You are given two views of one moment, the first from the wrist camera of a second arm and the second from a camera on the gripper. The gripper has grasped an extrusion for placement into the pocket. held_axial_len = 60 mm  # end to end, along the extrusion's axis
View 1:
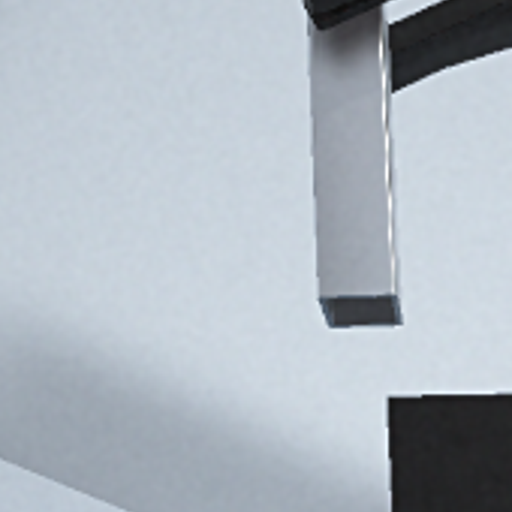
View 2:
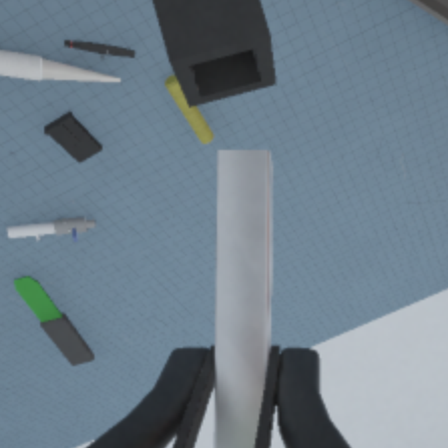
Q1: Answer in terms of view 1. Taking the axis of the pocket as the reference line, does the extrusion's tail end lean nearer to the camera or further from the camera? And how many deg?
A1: further, 16°

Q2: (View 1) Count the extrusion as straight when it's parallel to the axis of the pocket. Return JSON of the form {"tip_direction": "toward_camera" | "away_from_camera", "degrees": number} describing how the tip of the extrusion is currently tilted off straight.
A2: {"tip_direction": "toward_camera", "degrees": 16}
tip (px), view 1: [362, 311]
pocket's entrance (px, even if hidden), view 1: [458, 398]
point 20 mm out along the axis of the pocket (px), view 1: [452, 242]
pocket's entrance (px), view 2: [227, 74]
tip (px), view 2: [246, 159]
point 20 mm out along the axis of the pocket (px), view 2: [256, 178]
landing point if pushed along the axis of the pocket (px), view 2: [230, 105]
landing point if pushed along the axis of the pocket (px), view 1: [366, 400]
